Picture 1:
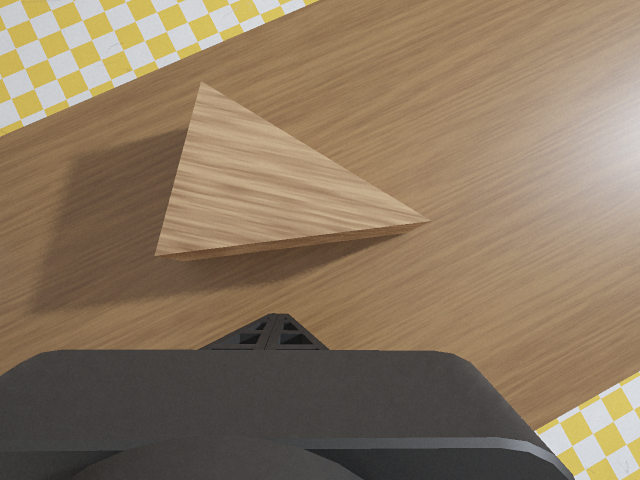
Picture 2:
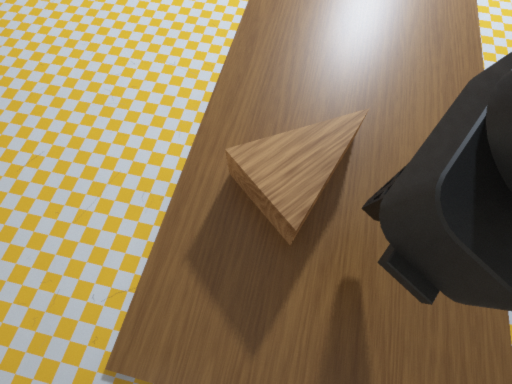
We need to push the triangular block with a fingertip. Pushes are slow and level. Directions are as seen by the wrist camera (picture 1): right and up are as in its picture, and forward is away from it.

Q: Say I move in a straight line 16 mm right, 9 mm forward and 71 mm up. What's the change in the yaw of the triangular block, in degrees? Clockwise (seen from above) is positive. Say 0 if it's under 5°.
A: -45
